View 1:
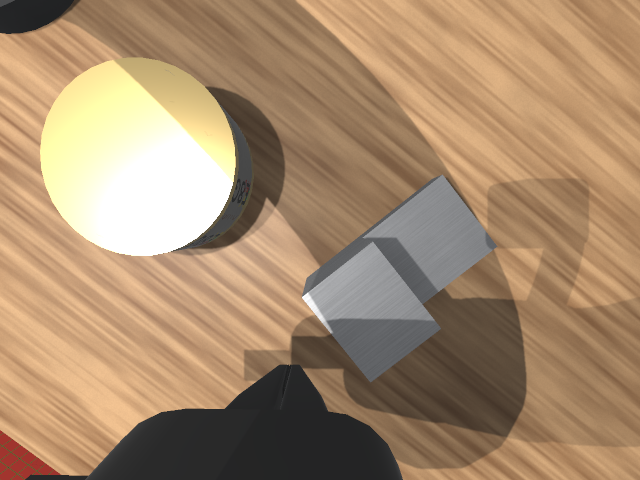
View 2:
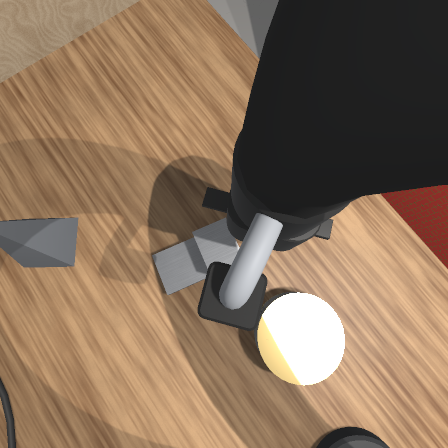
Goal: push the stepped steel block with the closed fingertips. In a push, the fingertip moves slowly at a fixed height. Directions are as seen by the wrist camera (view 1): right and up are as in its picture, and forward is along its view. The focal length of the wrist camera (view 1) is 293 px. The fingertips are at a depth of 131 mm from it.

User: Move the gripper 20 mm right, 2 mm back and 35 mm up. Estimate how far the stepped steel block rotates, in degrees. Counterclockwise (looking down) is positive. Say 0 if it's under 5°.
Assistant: -16

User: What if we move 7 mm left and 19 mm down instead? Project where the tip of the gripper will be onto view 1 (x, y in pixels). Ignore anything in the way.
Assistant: (273, 415)
